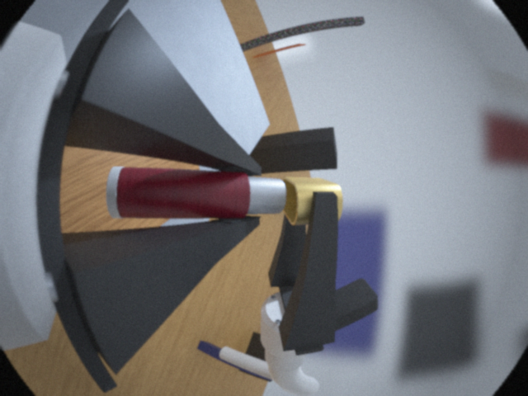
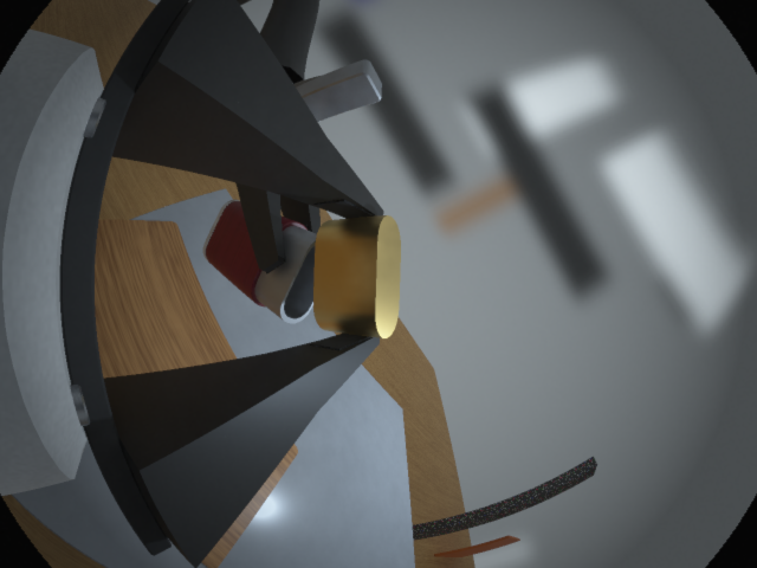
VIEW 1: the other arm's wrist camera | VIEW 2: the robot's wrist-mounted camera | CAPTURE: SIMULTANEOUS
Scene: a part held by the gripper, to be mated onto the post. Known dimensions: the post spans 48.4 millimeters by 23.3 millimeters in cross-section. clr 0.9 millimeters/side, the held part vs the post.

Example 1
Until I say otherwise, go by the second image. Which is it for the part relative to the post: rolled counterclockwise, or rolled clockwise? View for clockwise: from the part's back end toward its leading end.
Counterclockwise
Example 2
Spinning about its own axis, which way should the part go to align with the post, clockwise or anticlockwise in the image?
It should go clockwise.
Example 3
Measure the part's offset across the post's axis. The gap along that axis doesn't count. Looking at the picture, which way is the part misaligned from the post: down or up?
Up
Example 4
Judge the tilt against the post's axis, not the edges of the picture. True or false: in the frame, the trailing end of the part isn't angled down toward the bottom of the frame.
True
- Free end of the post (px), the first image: (267, 196)
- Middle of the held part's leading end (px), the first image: (287, 198)
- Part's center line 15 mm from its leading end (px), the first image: (307, 198)
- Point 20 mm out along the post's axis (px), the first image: (290, 196)
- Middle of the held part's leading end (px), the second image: (331, 275)
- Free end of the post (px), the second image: (309, 281)
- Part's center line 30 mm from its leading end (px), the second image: (389, 276)
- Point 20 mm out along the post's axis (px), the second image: (336, 297)
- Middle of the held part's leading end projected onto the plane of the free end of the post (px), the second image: (314, 266)
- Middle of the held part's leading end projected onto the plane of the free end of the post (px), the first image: (273, 198)
